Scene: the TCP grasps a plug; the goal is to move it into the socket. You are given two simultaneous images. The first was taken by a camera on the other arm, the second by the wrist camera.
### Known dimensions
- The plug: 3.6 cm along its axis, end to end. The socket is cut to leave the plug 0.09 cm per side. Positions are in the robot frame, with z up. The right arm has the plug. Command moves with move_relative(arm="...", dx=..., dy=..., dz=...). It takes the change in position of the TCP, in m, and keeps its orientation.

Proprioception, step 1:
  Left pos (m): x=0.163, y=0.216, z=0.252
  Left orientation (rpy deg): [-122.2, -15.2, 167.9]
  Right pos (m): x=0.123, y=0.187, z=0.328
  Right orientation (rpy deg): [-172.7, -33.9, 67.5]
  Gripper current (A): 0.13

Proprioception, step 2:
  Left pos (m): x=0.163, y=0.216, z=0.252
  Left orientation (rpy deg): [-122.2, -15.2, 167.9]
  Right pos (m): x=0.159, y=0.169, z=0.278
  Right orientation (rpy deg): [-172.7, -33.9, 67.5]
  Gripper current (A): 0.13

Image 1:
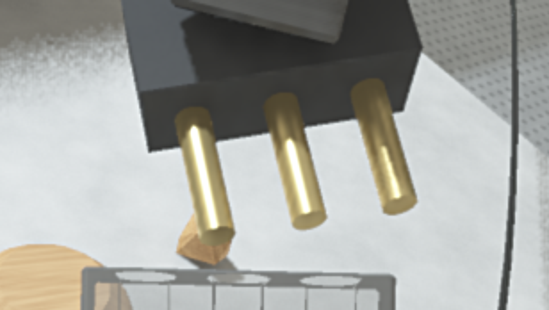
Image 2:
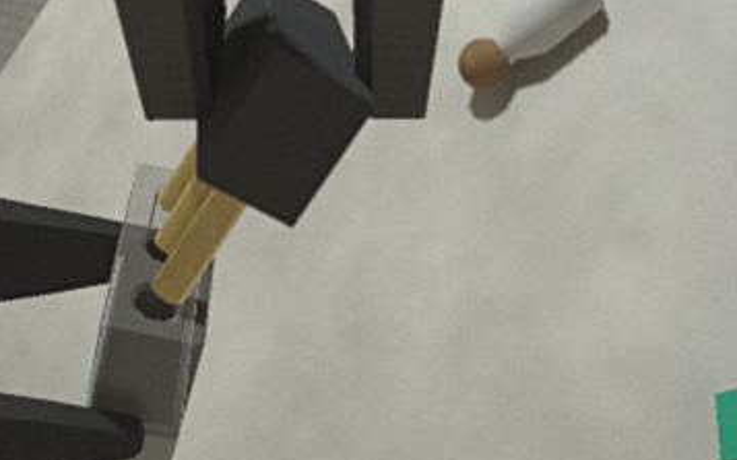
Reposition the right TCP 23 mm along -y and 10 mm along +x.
move_relative(arm="right", dx=0.010, dy=-0.023, dz=0.000)
